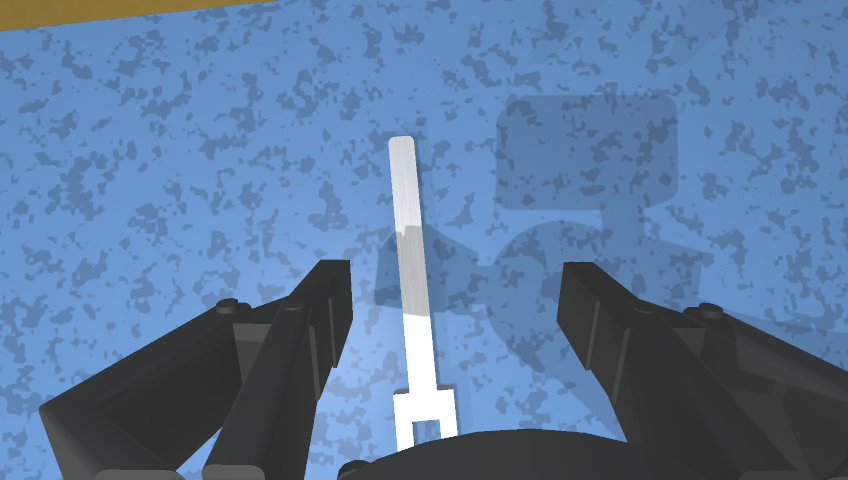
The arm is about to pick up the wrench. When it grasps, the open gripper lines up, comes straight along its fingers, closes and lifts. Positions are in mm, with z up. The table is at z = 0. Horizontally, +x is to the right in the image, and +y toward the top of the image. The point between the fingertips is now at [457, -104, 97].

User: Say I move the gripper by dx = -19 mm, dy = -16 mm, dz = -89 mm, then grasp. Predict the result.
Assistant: It's held firmly, and lifts cleanly.

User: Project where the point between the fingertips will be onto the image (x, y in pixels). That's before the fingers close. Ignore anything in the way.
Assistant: [406, 317]

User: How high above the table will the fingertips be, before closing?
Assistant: 8 mm

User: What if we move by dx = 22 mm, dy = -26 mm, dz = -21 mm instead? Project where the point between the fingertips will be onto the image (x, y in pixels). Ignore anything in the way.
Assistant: [511, 362]

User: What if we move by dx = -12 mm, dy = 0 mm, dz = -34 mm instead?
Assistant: [418, 289]

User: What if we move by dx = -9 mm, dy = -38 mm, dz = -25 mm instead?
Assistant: [427, 393]

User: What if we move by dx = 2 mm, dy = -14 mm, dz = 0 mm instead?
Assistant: [461, 336]
